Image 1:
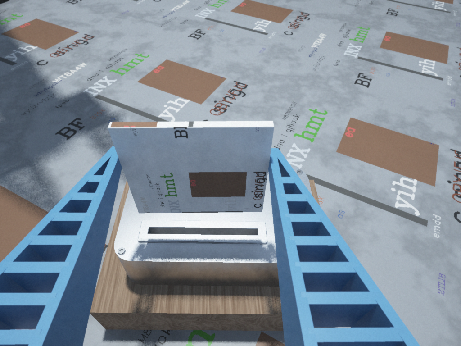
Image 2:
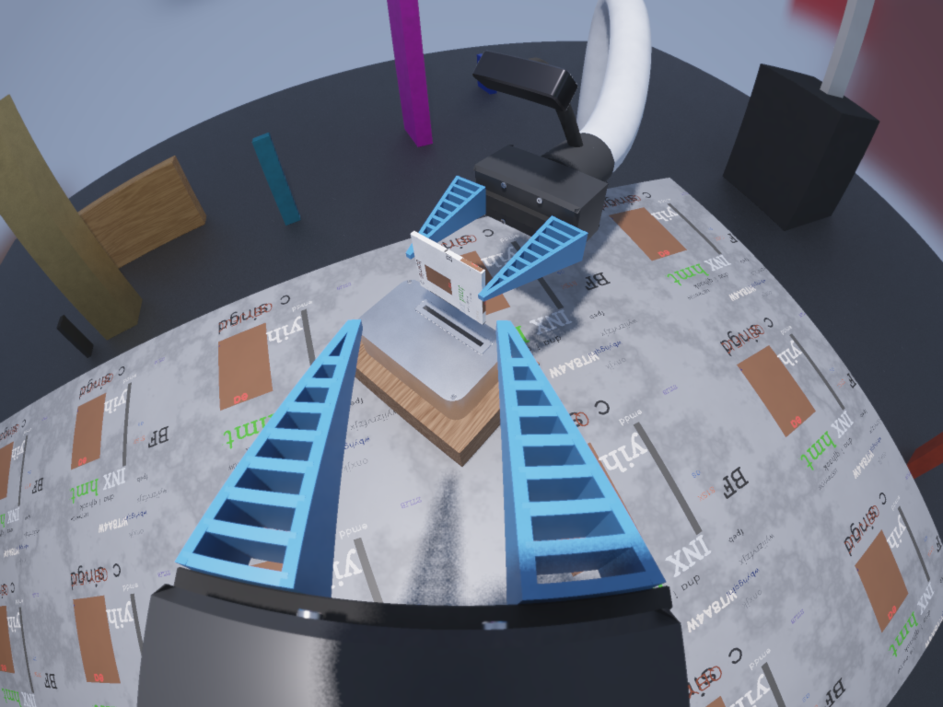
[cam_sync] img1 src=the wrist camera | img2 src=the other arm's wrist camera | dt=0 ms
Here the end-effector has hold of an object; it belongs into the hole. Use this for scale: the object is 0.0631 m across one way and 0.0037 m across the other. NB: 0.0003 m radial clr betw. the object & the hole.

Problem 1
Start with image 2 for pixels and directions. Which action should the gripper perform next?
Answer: Tilt the object's tail end 2 degrees away from the viewer, pivoting on its leading end. Shift the object 2.0 mm to the left and 1.5 mm toward the viewer. Then slide it straight in.
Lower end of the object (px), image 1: [200, 209]
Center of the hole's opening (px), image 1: [203, 231]
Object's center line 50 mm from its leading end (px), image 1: [192, 135]
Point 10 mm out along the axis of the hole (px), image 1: [202, 221]
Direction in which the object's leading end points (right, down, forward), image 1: [0.00, 0.68, 0.74]
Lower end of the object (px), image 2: [451, 302]
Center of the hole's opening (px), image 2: [451, 324]
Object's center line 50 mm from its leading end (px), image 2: [446, 256]
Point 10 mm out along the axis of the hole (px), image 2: [451, 317]
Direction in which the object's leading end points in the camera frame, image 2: [0.03, 0.52, 0.85]
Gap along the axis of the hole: 25.2 mm
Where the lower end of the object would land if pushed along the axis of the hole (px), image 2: [454, 323]
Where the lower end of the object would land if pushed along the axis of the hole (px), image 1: [202, 234]
